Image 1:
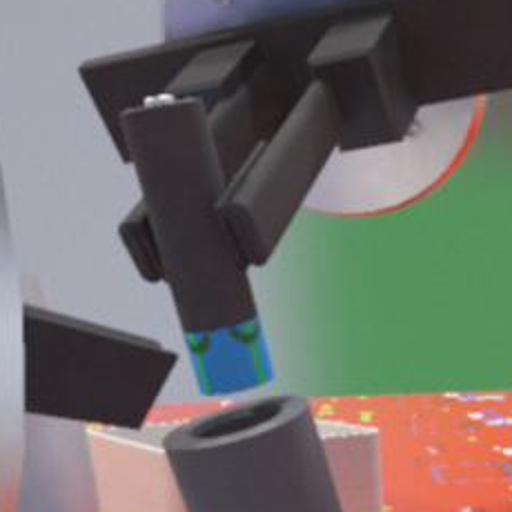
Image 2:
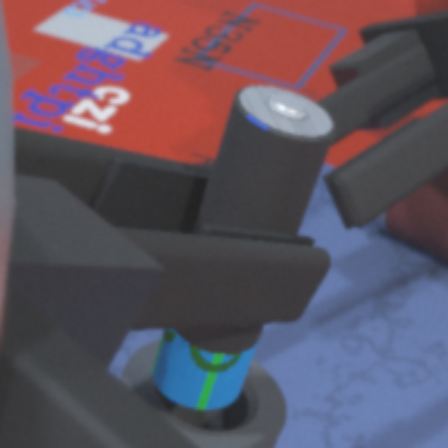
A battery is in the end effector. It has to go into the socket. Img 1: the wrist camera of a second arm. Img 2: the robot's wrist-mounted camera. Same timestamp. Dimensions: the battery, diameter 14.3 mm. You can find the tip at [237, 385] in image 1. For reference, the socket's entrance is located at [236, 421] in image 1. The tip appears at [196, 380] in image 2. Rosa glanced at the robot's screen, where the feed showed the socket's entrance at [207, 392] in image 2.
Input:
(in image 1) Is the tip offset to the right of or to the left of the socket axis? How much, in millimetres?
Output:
Right, 2.4 mm
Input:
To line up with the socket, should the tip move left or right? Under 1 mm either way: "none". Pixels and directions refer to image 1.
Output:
Left
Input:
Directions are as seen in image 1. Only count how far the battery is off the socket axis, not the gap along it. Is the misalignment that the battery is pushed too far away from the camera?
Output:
Yes
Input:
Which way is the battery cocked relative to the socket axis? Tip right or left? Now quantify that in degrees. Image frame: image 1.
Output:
Left, 3°
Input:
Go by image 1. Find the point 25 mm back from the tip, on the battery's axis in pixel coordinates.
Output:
[201, 252]
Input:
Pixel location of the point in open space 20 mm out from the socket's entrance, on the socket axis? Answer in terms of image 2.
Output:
[245, 302]
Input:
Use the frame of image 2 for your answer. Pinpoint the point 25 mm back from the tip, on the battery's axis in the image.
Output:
[237, 257]
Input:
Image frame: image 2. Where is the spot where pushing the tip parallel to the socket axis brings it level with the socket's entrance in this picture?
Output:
[186, 403]
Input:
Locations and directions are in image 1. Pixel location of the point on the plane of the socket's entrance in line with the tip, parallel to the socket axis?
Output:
[246, 412]
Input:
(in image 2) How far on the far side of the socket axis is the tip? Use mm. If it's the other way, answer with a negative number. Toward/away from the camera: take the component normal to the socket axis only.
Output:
-4.4
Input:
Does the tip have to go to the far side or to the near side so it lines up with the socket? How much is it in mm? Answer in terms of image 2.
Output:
Far side, 4.4 mm
